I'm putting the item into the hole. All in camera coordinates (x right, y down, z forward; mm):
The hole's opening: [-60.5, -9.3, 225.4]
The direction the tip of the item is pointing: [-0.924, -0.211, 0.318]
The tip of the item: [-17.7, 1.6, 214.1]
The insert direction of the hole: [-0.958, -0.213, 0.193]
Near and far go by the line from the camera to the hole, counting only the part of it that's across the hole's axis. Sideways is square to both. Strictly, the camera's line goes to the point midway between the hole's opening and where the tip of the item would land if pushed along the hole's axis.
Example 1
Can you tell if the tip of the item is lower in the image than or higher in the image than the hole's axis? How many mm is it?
1.4 mm lower
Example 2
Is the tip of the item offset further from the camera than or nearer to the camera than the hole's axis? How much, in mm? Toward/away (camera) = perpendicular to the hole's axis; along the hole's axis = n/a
2.5 mm nearer
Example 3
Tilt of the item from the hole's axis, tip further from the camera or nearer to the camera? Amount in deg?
7 deg further
